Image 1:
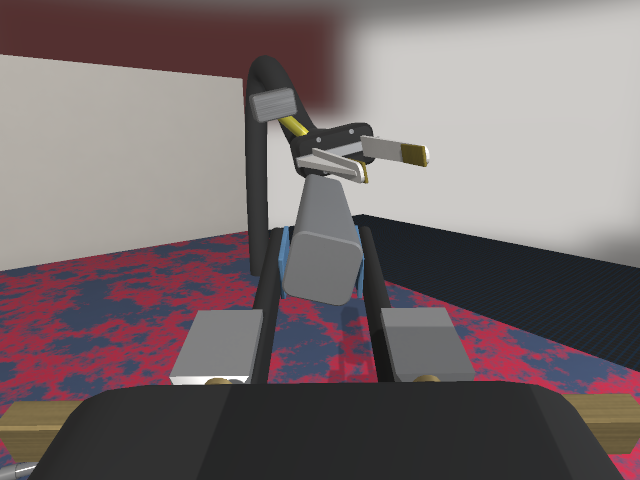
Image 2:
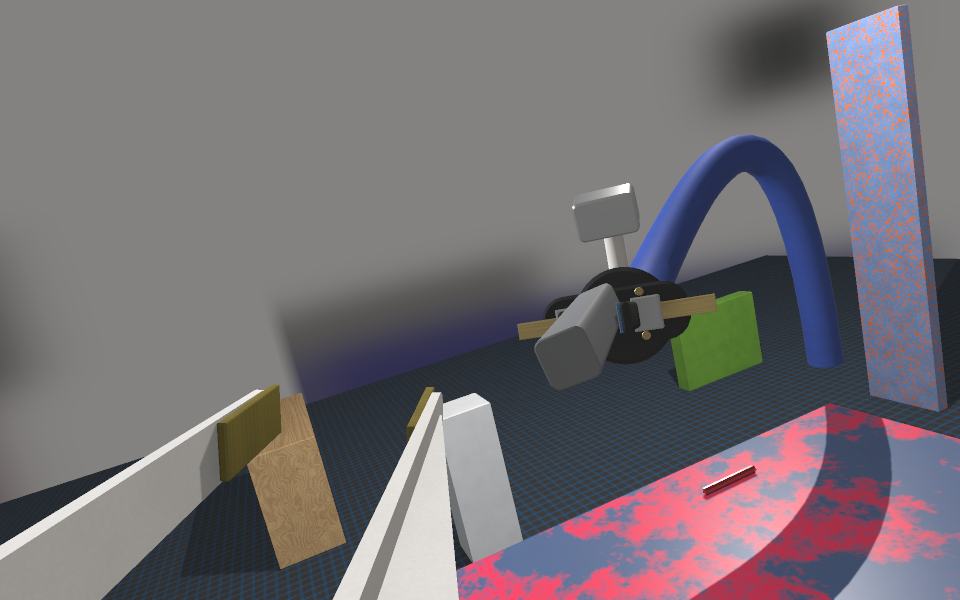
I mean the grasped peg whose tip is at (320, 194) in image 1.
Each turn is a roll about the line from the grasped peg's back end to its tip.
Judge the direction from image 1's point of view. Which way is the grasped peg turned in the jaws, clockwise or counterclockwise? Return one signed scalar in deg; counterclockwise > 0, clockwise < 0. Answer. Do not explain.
-14
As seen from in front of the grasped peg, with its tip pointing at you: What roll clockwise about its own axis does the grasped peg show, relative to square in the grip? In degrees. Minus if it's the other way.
-14
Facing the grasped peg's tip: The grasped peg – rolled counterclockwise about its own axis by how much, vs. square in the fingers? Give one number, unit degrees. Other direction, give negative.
14
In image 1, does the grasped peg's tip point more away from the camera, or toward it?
away
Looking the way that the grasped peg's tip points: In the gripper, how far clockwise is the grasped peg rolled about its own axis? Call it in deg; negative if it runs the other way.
14
